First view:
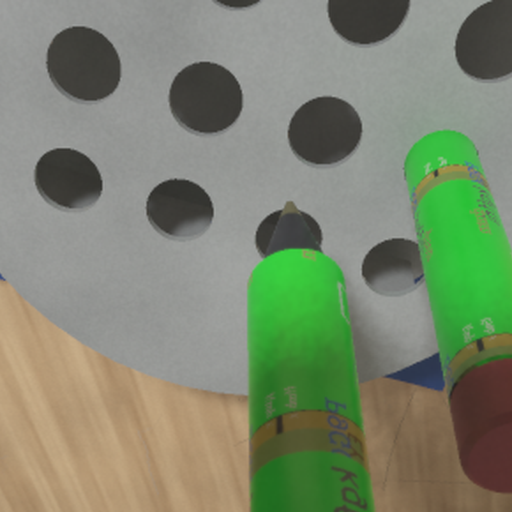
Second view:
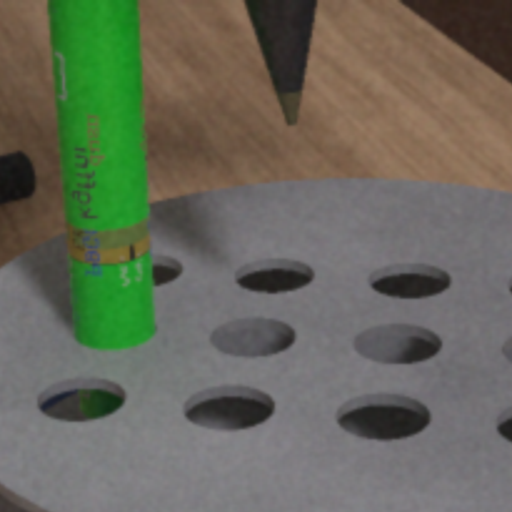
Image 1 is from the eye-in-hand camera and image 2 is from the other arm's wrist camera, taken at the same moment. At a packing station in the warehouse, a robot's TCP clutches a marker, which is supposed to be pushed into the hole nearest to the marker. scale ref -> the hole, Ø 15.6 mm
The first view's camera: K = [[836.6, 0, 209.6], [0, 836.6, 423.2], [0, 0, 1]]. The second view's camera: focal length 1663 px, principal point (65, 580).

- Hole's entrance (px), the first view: (324, 133)
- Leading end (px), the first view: (289, 204)
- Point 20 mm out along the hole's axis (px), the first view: (325, 174)
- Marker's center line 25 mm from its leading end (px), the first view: (296, 299)
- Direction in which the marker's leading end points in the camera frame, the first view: [0.02, -0.75, 0.66]
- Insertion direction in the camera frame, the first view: [0.09, -0.65, 0.75]
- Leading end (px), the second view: (292, 124)
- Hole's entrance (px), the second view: (253, 337)
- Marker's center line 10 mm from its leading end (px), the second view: (286, 62)
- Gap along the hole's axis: 40.5 mm
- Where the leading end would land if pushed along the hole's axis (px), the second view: (291, 343)
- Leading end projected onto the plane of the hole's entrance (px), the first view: (294, 116)
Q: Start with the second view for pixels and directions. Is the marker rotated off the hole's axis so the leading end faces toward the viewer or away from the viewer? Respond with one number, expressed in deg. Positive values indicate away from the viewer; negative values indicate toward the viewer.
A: -8
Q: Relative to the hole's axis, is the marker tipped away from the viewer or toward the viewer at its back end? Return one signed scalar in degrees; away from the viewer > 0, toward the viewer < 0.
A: 8
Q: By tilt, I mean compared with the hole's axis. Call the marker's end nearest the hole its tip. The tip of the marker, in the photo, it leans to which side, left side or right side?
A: right
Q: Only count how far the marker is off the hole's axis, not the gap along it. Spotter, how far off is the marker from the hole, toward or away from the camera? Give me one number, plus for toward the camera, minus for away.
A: +2.8 mm
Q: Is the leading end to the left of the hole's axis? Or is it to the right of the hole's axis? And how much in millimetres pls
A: 7.0 mm right
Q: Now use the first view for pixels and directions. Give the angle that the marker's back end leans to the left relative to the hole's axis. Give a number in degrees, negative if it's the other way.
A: -4
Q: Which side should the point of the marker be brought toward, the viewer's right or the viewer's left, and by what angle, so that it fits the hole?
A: The viewer's right, 4°
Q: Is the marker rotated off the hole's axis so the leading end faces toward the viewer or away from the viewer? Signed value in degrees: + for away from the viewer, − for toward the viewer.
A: -8
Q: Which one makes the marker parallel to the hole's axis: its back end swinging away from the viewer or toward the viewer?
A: Toward
